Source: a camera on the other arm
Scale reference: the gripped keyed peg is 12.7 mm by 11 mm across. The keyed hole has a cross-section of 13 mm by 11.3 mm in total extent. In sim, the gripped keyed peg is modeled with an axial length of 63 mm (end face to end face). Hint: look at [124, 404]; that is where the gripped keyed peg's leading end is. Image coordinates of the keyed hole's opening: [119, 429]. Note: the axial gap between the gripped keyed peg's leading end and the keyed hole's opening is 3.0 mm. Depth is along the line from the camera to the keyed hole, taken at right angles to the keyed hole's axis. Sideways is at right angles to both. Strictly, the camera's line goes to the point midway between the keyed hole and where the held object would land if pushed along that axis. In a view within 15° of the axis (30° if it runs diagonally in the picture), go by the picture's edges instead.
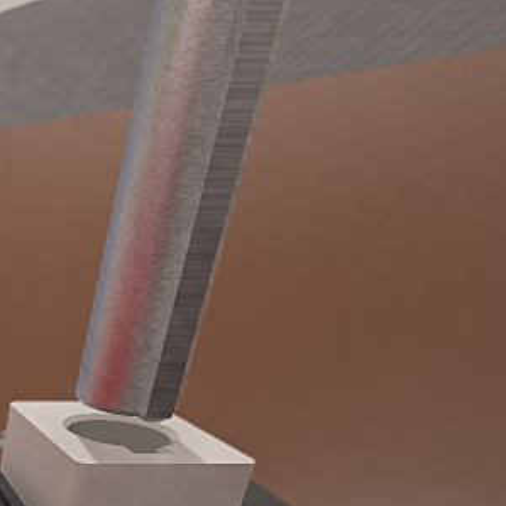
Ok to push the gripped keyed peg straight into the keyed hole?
Yes. It's lined up and straight, so guide it straight in.
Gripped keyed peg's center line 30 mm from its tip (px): [195, 107]
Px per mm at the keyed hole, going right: 9.4
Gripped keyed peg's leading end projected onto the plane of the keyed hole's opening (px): [118, 429]
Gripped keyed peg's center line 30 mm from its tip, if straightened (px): [195, 107]
